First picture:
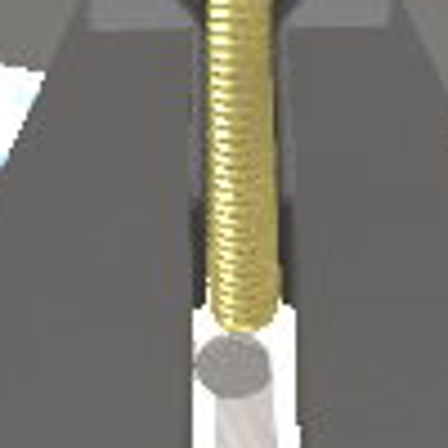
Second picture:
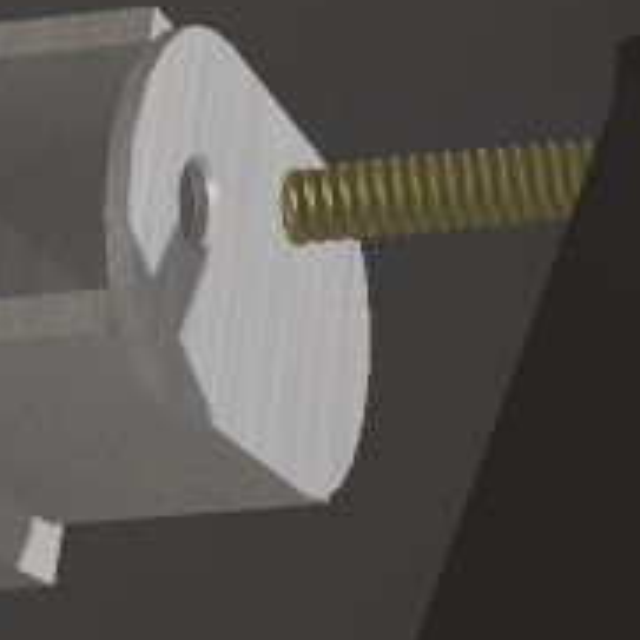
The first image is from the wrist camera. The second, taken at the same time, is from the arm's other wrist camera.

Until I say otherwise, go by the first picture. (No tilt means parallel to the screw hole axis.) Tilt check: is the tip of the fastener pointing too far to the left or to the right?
left

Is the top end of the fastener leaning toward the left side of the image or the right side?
Right side

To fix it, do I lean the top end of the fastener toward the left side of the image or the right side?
Left side

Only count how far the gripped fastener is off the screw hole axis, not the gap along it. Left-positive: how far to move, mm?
1.2 mm

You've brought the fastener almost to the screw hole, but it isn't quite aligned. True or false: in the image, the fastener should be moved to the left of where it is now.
True

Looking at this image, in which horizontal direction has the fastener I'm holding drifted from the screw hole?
To the right.

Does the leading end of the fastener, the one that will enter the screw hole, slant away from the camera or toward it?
toward
